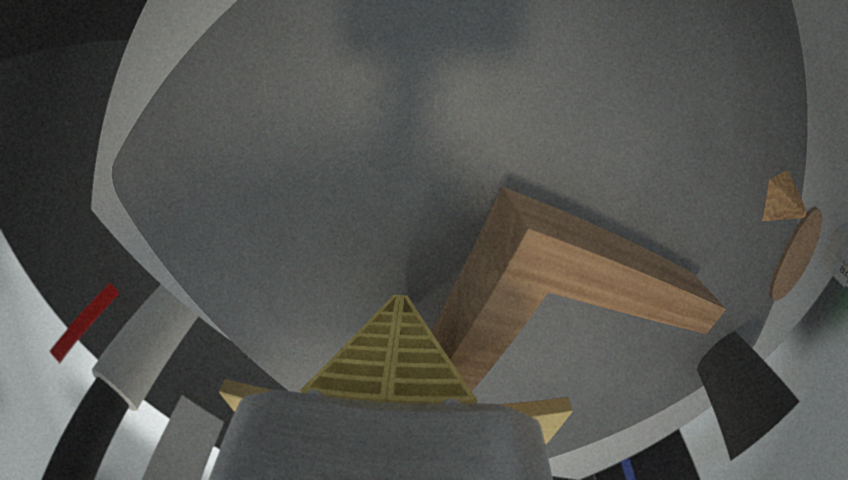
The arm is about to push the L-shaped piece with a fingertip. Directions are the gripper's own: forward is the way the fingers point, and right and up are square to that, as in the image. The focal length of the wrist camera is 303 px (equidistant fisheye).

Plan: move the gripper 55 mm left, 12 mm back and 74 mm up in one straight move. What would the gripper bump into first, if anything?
Nothing
